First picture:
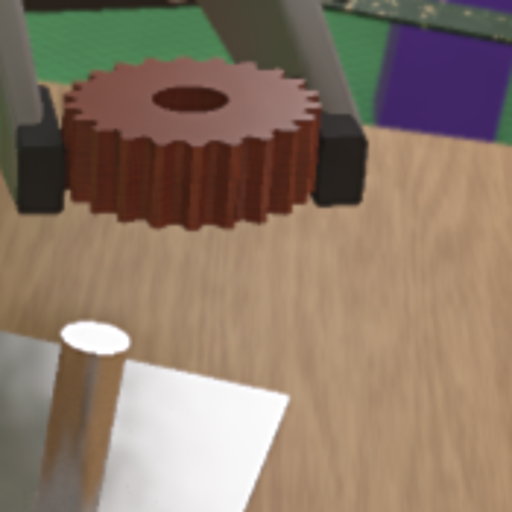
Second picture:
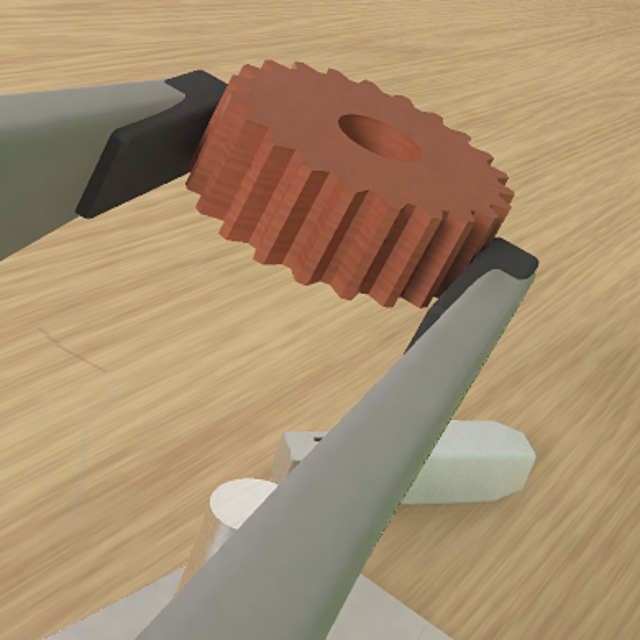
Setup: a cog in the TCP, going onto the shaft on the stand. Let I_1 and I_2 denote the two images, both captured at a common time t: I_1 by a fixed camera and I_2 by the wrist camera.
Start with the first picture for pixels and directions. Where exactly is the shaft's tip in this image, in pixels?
(95, 337)
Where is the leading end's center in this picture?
(185, 181)
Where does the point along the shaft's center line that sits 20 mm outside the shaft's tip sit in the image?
(117, 215)
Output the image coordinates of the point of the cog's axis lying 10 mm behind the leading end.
(189, 114)
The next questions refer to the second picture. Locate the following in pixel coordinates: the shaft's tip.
(255, 505)
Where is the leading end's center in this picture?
(336, 222)
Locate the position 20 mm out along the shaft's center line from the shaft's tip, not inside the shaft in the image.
(309, 361)
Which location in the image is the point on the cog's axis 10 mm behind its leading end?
(373, 153)
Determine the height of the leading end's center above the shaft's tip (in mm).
31.0 mm
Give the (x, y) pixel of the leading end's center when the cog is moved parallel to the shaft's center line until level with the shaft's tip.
(258, 433)
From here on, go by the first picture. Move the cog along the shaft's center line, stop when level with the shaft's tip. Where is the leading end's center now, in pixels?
(147, 379)
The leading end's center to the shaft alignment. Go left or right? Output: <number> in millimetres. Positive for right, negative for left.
-8.4
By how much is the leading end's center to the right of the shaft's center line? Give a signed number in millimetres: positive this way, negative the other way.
8.4
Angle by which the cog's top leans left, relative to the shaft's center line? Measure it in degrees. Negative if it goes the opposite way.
7
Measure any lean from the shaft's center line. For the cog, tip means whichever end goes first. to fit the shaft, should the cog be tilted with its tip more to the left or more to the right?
left
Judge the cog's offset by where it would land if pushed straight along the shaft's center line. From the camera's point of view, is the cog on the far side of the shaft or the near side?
The near side
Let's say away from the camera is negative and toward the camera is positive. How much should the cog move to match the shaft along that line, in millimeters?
-11.3 mm
